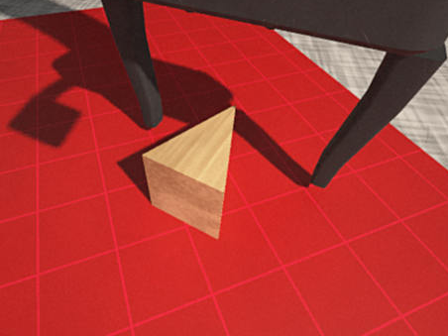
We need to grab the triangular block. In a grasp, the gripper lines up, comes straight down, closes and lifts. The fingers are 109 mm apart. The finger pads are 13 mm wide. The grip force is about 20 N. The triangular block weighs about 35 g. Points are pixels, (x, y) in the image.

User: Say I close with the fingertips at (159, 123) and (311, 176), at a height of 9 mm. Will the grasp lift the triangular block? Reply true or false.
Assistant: true
